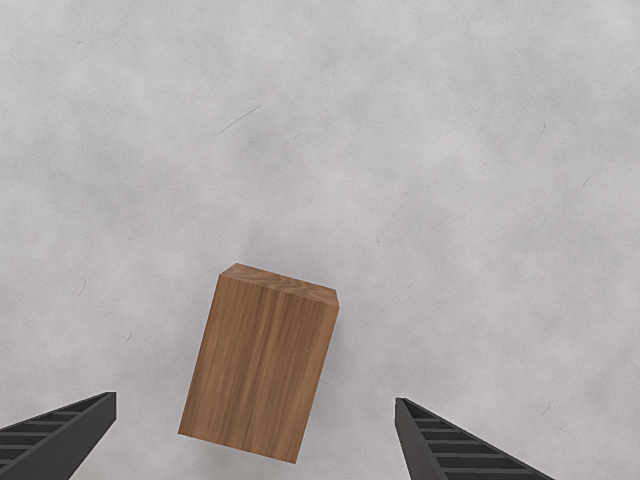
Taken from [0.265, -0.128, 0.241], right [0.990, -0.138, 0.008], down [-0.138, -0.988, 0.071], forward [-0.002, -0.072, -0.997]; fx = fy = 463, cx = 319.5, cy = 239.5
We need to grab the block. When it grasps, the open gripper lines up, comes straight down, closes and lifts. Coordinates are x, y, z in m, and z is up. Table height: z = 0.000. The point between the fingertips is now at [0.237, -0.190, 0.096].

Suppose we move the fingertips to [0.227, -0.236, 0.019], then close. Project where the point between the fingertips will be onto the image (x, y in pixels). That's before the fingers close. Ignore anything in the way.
[270, 433]

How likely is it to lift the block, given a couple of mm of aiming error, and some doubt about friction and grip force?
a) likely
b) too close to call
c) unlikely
c
